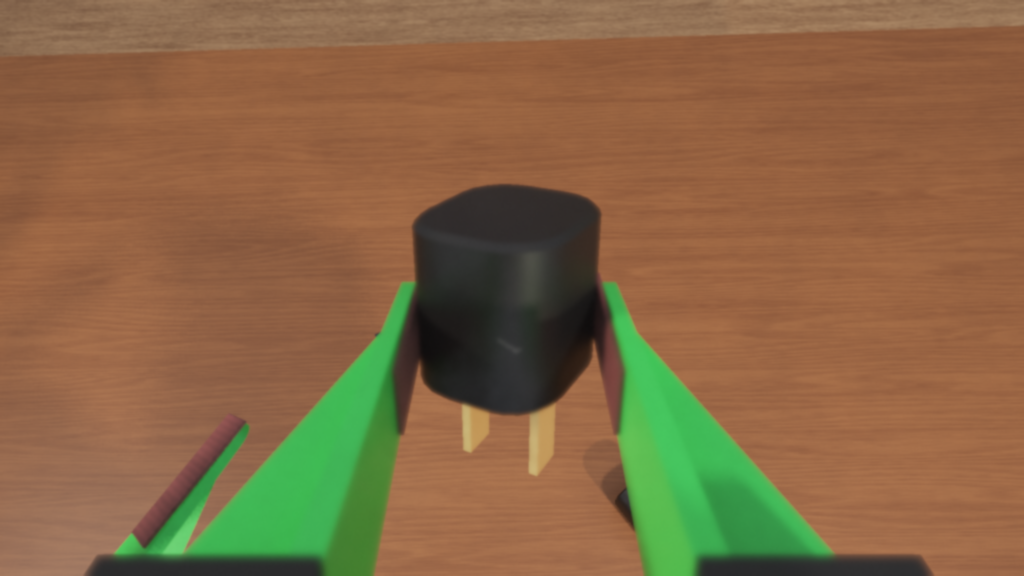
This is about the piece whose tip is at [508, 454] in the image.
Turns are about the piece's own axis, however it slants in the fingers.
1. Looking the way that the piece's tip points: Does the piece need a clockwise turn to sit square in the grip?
No
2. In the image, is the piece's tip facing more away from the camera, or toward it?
Away
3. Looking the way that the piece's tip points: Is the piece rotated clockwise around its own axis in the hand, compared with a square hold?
Yes
